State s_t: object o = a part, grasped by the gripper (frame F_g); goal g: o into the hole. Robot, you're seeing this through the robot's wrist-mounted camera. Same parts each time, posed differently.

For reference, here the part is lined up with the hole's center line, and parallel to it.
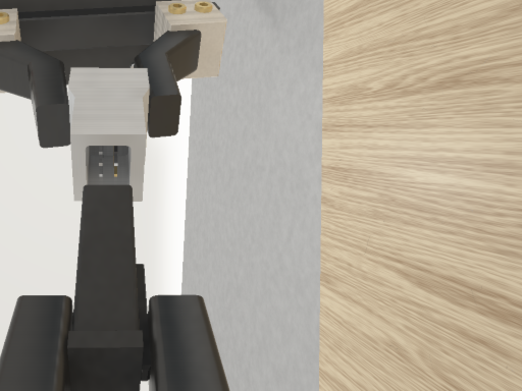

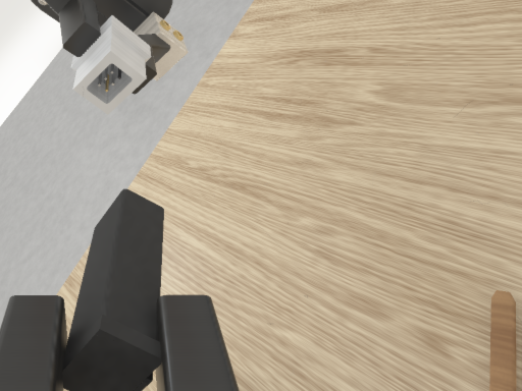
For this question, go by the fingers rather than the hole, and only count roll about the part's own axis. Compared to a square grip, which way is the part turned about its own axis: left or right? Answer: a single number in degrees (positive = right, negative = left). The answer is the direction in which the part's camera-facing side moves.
28
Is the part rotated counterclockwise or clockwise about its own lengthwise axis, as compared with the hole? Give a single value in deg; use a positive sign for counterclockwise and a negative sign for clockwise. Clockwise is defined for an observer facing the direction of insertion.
13
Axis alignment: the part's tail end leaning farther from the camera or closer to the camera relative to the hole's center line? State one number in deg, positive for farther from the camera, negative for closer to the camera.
-5
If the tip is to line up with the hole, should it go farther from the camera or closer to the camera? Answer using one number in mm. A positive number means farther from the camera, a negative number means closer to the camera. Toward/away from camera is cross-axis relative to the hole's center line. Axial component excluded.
7.5
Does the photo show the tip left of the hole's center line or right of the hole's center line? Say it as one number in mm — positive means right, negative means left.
5.4
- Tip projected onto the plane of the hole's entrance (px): (127, 63)
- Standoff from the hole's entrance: 59.7 mm

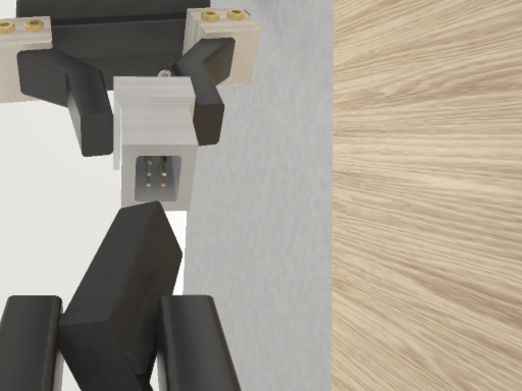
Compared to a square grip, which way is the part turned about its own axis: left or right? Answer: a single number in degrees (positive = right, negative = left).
-25
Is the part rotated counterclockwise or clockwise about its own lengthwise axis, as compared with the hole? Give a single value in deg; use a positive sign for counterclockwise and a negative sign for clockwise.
27
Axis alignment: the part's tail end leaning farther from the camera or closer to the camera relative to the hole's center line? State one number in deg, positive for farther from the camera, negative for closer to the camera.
-14
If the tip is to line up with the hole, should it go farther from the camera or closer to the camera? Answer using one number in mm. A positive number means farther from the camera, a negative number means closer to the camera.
-2.9
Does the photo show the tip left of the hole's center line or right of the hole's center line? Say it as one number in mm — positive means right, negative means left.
-2.2
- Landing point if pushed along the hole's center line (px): (147, 191)
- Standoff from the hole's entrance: 10.0 mm

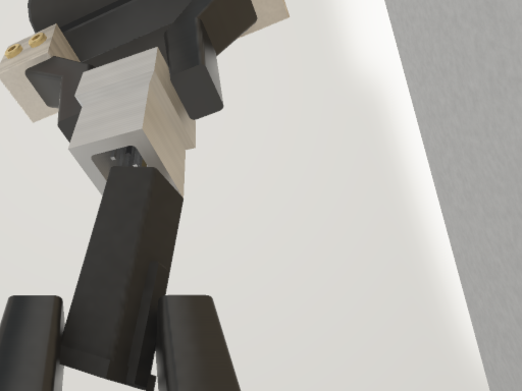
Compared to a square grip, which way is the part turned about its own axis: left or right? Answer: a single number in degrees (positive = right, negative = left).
-30
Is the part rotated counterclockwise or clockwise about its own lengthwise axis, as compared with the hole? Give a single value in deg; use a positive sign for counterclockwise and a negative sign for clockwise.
-2
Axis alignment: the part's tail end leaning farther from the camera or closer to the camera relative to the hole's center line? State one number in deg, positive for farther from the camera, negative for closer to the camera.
20
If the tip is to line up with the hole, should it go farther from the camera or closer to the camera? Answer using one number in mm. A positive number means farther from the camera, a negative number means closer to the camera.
3.3
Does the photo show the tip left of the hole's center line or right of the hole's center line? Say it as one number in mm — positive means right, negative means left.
3.8
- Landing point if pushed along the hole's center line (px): (150, 164)
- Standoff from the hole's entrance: 3.9 mm

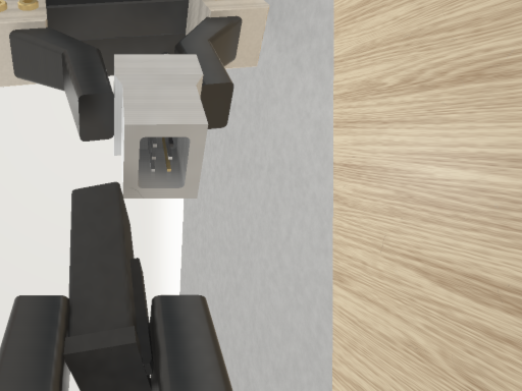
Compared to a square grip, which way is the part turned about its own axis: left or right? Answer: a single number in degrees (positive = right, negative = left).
-11
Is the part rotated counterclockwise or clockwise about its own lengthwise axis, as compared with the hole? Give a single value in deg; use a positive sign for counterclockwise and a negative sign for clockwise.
11
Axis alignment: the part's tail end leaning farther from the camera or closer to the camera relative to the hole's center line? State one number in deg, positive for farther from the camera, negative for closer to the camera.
0
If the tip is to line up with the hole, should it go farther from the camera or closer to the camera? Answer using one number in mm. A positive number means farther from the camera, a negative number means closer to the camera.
-5.6
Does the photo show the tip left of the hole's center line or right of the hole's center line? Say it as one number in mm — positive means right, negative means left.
-11.5
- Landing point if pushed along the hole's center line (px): (102, 189)
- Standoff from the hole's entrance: 4.4 mm
